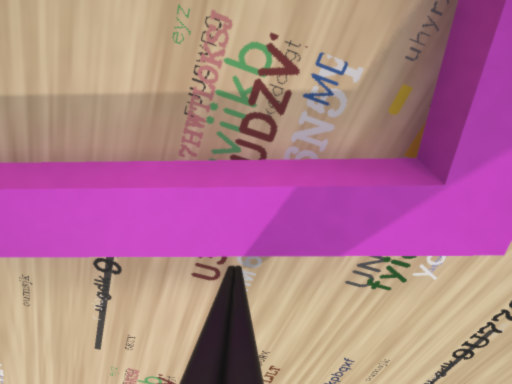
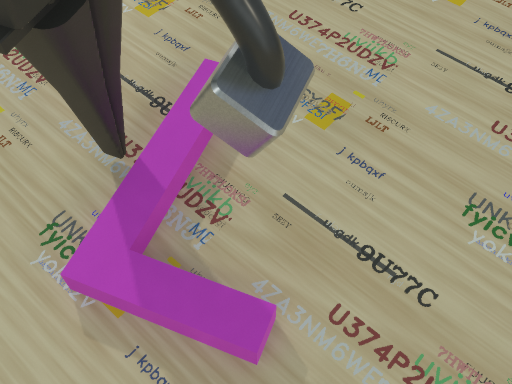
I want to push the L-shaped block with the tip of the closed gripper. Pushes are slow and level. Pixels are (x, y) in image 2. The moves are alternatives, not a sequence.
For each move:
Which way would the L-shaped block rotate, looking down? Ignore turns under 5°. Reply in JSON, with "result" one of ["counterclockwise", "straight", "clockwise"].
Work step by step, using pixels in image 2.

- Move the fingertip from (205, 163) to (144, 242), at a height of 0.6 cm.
Center of mass: (172, 206)
Looking along the push, its line passes 0.1 cm right of the center of mass.
That leaves almost no lever to turn it.
Answer: {"result": "straight"}

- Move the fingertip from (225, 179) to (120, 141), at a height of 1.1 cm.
Center of mass: (172, 206)
Looking along the push, its line passes 2.5 cm right of the center of mass.
Pushing on the right turns it counterclockwise.
Answer: {"result": "counterclockwise"}

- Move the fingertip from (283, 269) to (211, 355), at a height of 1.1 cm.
Center of mass: (172, 206)
Looking along the push, its line passes 6.7 cm left of the center of mass.
Pushing on the left turns it clockwise.
Answer: {"result": "clockwise"}

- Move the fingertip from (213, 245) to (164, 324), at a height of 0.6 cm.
Center of mass: (172, 206)
Looking along the push, its line passes 3.0 cm left of the center of mass.
Pushing on the left turns it clockwise.
Answer: {"result": "clockwise"}

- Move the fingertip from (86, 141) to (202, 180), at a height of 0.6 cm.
Center of mass: (172, 206)
Looking along the push, its line passes 2.2 cm left of the center of mass.
Pushing on the left turns it clockwise.
Answer: {"result": "clockwise"}
